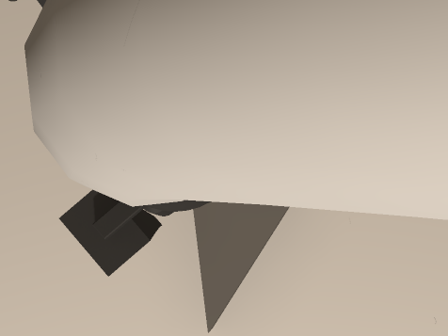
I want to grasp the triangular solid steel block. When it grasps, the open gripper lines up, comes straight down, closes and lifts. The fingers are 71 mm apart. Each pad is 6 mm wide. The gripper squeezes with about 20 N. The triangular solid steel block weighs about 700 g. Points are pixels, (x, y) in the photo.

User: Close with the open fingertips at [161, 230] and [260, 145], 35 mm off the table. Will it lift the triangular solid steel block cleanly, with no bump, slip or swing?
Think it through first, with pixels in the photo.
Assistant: Way in: clear.
Between the pads: nothing. They close 3 mm short of it.
Answer: No
